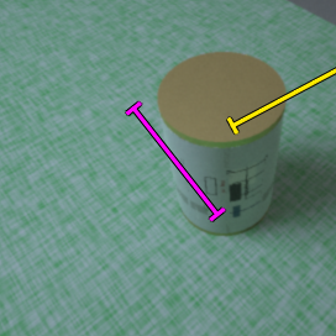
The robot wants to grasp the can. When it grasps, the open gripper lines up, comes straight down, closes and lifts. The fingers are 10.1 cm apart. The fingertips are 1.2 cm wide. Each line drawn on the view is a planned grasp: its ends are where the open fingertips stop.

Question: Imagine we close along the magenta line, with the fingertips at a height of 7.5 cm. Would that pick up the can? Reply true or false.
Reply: false
